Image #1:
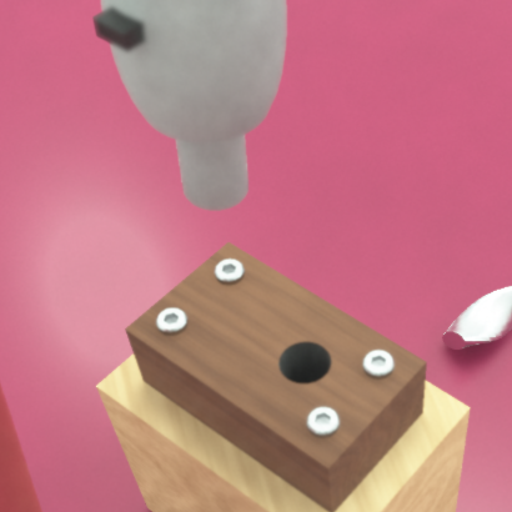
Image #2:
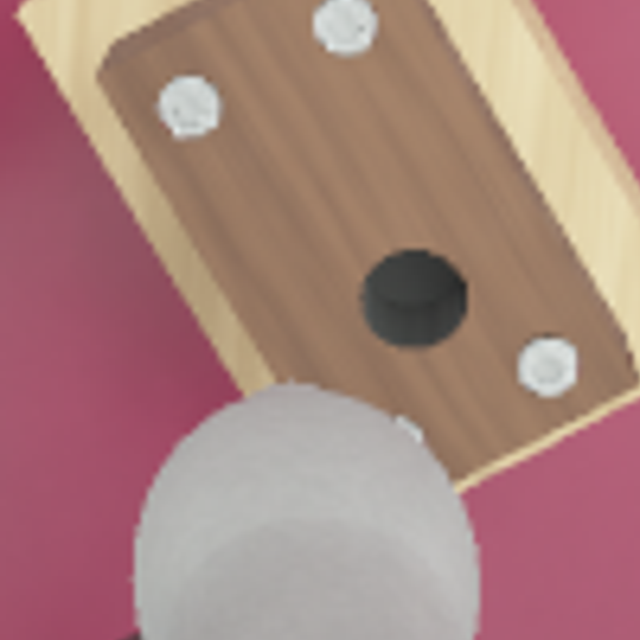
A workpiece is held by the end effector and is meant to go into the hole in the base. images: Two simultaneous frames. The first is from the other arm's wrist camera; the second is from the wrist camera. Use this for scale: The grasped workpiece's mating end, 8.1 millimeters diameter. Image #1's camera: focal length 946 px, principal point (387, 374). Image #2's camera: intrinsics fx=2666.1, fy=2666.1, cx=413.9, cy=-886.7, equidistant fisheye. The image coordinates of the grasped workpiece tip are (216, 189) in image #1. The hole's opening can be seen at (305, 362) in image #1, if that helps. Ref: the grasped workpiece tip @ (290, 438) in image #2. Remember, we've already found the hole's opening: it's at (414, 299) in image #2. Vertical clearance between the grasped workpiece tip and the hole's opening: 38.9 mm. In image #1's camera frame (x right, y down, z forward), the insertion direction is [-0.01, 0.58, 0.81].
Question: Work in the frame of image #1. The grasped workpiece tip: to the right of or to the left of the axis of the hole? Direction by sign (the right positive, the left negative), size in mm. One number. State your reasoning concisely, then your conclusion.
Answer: Tip at (216, 189), hole at (305, 362)
Gap along the axis ≈ 38.9 mm
Pushed straight in, it lands at (250, 371)
Its miss has a component of 55.1 px to the left
Scale that way ≈ 6.31 px/mm
Offset = 55.1 / 6.31 = 8.7 mm
So: -8.7
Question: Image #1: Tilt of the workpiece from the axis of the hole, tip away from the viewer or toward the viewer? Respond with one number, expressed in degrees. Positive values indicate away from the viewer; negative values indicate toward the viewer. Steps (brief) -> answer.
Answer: Tip at (216, 189)
20 mm back along its center line: (200, 48)
If it were straight, that would be at (190, 52)
The difference has a component of 3.4 px away from the viewer
At about 5.57 px/mm, that's 3.4 / 5.57 = 0.6 mm
Its rear end leans asin(0.6 / 20) = 2° that way, so its tip points toward the viewer
So: -2
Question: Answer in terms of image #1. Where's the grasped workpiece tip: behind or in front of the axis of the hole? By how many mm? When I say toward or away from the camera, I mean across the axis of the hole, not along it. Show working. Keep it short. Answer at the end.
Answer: Image #1: tip at (216, 189), hole at (305, 362)
Image #2: tip at (290, 438), hole at (414, 299)
Let g be the gap along the axis, d the offset away from image #1's camera, and s the offset to the right in image #1
s ≈ -8.7 mm
In image #1 it looks 22.8 mm out along the axis: 0.6 g + 0.8 d + 0.04 s = 22.8
In image #2 it looks 8.8 mm out along the axis: 0.28 g - 0.92 d + 0.27 s = 8.8
Solving: g = 38.9 mm, d = -0.3 mm
So: In front, 0.3 mm
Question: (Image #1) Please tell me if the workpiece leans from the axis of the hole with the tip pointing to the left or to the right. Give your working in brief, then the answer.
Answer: Tip at (216, 189)
20 mm back along its center line: (200, 48)
If it were straight, that would be at (190, 52)
The difference has a component of 10.3 px to the right
At about 9.3 px/mm, that's 10.3 / 9.3 = 1.1 mm
Its rear end leans asin(1.1 / 20) = 3° that way, so its tip points to the left
So: Left
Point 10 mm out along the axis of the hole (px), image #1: (300, 323)
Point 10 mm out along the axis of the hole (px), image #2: (416, 336)
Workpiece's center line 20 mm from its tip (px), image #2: (302, 544)
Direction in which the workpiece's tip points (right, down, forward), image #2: [-0.08, 0.18, 0.98]
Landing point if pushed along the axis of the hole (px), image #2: (304, 278)
